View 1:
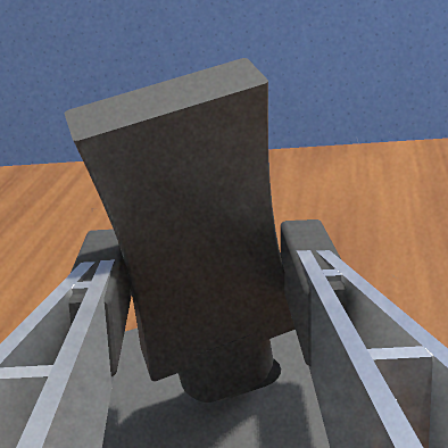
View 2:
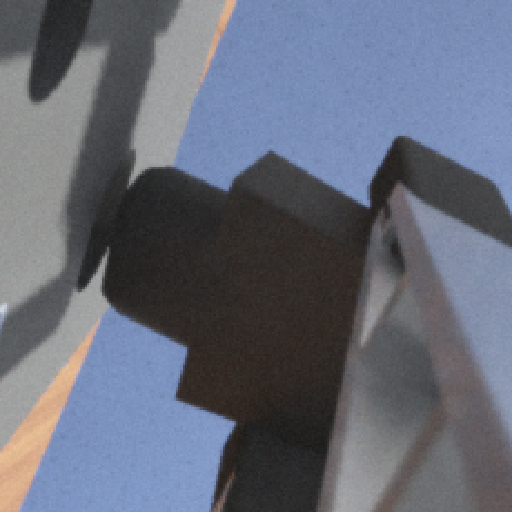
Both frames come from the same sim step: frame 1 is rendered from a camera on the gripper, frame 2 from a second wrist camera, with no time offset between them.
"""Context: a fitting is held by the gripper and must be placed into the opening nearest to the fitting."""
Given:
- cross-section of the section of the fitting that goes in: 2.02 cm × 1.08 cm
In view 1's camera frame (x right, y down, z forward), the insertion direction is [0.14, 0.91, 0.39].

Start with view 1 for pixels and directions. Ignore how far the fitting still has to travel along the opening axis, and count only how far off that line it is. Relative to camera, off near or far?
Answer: Near
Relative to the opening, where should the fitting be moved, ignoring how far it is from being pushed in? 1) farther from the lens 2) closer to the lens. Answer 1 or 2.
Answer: 1
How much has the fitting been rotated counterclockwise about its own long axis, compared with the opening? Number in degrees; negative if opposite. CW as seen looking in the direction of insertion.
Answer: 0
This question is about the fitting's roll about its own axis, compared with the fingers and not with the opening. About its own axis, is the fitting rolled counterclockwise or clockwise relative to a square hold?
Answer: Counterclockwise
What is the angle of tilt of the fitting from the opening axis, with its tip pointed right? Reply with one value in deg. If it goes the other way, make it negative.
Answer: 2
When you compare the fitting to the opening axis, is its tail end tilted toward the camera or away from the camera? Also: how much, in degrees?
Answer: 11° toward
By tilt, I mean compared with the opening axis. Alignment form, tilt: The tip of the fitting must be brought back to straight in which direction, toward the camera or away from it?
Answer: The tip must be brought back 11° toward the camera.
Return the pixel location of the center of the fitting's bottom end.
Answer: [228, 376]
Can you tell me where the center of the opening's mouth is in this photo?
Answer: [236, 377]
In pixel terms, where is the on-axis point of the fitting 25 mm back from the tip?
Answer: [209, 292]
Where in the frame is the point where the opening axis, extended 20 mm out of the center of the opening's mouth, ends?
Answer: [223, 301]
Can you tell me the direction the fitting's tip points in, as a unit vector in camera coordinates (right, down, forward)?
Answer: [0.16, 0.81, 0.56]
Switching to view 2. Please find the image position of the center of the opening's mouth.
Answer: [106, 221]
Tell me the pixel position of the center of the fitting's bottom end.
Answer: [130, 233]
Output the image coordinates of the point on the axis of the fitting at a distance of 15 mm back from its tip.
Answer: [240, 286]
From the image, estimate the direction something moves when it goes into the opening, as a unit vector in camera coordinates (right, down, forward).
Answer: [-0.92, -0.39, 0.01]
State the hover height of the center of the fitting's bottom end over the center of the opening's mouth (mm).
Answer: 4.2
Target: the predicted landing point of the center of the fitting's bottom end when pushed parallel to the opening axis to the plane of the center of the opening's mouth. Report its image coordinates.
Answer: [98, 220]
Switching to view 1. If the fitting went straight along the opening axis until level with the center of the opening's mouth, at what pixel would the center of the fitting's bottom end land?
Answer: [231, 391]
